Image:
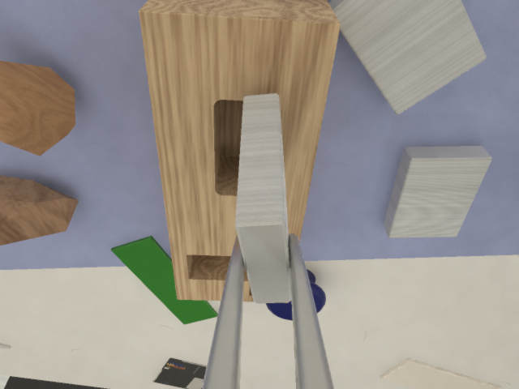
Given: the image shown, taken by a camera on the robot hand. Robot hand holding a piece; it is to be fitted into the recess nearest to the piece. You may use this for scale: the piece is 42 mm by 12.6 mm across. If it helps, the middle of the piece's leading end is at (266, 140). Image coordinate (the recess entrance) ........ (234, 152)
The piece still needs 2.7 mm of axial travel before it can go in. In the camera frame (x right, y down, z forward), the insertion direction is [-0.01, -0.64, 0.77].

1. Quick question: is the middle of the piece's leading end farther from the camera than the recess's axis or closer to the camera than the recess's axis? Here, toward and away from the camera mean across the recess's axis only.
closer
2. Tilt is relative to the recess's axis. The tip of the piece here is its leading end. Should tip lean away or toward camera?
away
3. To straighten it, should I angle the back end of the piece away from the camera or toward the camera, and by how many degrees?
Toward the camera, 7 degrees
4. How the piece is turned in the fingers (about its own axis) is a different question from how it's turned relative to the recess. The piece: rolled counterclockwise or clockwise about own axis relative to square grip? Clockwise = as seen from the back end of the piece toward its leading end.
counterclockwise
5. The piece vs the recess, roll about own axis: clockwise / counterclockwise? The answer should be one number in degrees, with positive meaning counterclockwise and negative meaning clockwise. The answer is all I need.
9
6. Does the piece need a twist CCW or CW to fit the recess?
It needs a 9° twist CW.
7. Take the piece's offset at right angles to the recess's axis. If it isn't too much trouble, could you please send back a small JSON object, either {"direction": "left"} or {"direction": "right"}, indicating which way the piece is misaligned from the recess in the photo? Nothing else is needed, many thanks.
{"direction": "right"}
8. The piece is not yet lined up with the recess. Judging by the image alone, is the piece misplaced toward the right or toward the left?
Toward the right
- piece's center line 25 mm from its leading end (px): (266, 186)
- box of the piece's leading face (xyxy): [245, 93, 283, 178]
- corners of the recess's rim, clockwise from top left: (213, 99), (258, 101), (252, 196), (215, 195)
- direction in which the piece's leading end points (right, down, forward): [0.01, -0.73, 0.68]
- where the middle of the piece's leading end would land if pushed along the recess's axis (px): (266, 136)
